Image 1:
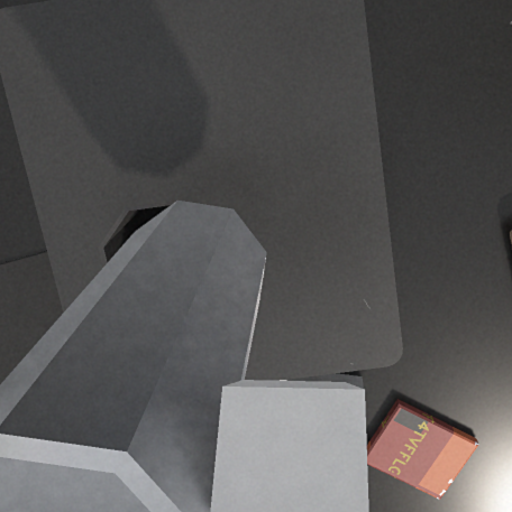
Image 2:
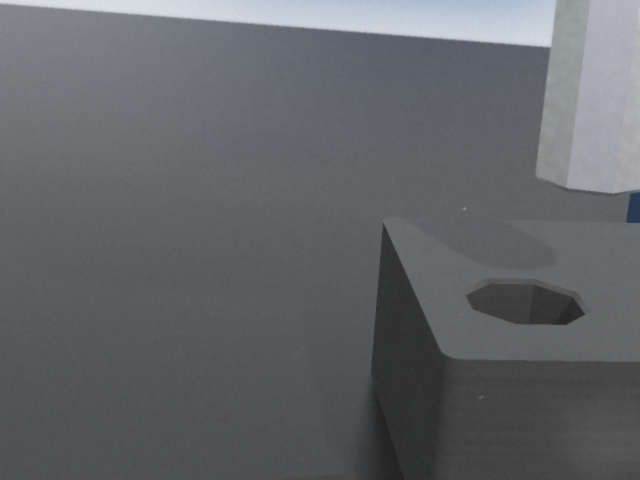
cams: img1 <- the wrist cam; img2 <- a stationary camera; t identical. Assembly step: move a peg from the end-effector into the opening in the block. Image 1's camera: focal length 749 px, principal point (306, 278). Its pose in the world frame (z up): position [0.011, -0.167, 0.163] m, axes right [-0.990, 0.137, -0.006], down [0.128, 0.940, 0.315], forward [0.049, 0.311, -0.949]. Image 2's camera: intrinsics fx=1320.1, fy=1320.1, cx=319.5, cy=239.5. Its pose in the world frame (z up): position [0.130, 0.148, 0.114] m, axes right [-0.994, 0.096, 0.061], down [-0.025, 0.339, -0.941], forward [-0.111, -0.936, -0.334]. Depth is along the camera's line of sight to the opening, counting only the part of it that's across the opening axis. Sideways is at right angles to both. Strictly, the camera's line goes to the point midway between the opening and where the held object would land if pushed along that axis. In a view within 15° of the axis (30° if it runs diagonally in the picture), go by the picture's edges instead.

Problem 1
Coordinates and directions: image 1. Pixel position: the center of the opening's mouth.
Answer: (163, 263)

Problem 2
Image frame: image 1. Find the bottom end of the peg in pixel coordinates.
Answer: (198, 266)

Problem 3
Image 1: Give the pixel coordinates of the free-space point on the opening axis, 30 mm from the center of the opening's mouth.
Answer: (132, 311)

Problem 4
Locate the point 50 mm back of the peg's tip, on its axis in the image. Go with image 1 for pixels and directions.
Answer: (140, 388)

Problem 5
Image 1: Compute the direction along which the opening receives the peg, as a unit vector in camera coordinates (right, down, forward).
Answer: [0.01, -0.32, 0.95]

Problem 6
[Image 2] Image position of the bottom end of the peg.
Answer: (589, 180)

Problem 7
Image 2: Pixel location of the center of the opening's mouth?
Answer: (525, 300)

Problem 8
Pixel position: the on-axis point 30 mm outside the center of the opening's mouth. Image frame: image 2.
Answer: (541, 173)

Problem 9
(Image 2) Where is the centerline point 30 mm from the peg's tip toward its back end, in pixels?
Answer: (607, 49)

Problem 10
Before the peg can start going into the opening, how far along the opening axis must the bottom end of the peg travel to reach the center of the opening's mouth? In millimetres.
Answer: 27.0 mm

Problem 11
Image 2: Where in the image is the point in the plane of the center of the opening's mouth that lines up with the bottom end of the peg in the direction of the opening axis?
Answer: (574, 291)

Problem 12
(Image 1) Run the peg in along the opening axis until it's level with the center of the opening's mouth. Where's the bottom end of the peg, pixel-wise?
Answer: (216, 229)

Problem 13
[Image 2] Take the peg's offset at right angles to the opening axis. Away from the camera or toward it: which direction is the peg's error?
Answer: Away from the camera.

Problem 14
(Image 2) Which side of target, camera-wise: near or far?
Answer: Far.

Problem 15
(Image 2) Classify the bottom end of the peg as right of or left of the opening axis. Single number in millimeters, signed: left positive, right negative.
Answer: -10.7

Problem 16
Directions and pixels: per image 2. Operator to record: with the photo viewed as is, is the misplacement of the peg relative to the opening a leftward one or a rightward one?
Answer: Rightward

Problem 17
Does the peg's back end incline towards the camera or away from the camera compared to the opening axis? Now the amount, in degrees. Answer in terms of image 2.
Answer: 0 degrees

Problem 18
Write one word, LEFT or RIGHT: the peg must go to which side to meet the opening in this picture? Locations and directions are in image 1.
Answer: LEFT
